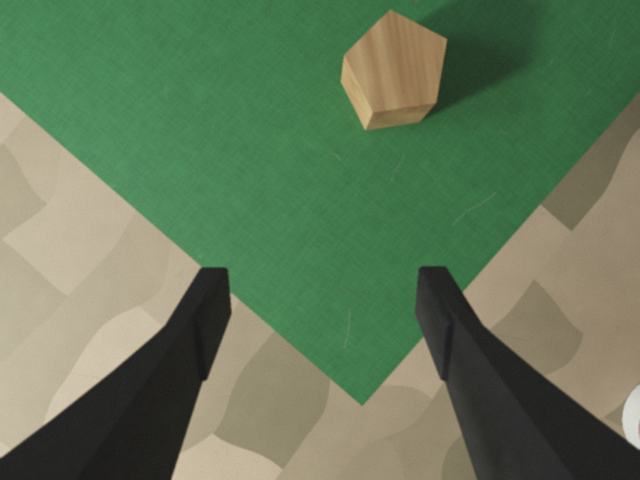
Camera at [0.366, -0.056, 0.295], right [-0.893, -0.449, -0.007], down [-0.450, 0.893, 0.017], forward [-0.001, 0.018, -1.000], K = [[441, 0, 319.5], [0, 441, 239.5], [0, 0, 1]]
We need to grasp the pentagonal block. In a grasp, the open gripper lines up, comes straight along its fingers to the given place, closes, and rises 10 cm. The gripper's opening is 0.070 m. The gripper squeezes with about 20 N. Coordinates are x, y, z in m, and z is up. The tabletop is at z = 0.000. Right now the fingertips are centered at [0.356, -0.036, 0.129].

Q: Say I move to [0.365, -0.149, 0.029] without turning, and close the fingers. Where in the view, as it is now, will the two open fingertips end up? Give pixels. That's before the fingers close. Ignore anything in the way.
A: [335, 94] and [452, 94]

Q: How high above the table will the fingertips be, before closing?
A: 0.029 m

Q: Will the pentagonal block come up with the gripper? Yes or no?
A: Yes
